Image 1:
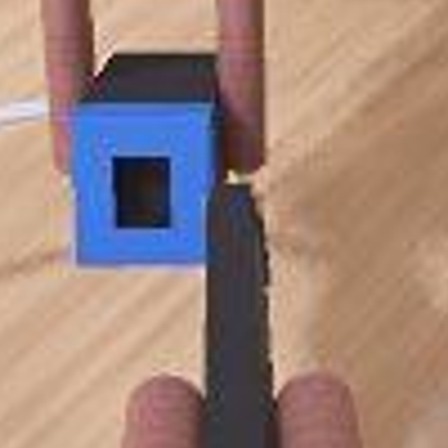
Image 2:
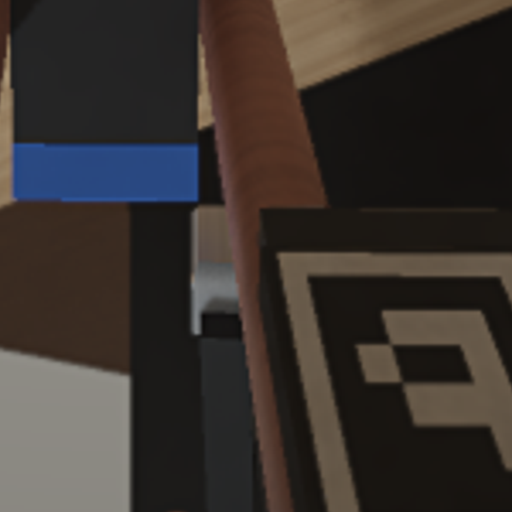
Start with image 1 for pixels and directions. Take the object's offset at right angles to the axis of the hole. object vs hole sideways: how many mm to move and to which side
13.0 mm, left
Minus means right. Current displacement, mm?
-13.0 mm
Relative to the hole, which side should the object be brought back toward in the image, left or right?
Left
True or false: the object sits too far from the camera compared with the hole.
False
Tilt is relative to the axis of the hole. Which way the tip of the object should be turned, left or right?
It should be turned to the right.
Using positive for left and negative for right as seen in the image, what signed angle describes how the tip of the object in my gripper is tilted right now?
4°
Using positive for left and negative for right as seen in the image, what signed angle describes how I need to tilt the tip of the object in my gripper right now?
-4°
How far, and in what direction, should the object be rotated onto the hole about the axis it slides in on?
6 degrees clockwise
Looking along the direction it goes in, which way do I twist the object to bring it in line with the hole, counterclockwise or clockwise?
Twist it 6° clockwise.
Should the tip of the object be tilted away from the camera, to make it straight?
Yes
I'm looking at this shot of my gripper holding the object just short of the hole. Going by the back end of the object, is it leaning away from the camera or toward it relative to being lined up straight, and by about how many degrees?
Away from the camera, 4°
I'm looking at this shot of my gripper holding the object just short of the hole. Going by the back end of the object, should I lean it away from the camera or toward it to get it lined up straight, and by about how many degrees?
Toward the camera, 4°
